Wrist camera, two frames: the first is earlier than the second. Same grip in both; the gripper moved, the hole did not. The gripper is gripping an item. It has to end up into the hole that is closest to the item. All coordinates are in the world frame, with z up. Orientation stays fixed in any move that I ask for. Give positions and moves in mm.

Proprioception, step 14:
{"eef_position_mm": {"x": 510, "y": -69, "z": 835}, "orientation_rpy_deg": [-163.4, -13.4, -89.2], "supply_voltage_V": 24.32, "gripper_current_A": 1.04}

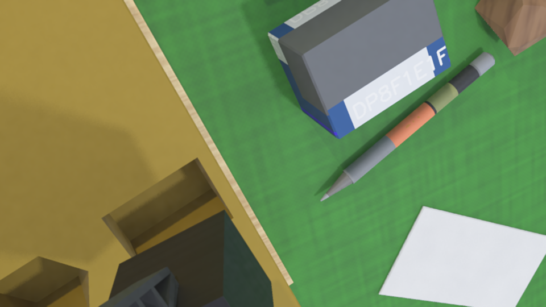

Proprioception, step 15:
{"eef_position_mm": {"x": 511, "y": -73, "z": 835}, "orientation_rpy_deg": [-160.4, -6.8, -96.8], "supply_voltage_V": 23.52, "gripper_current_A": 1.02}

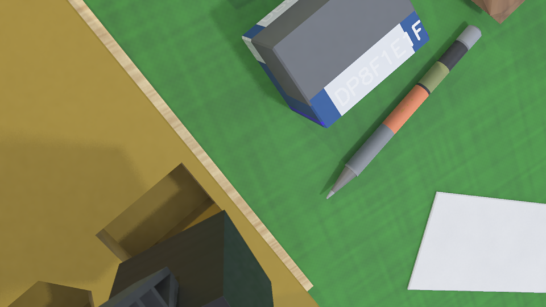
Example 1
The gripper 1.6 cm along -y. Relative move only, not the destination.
{"x": 0, "y": -16, "z": 0}
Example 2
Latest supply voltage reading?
23.52 V
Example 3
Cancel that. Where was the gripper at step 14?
{"x": 510, "y": -69, "z": 835}
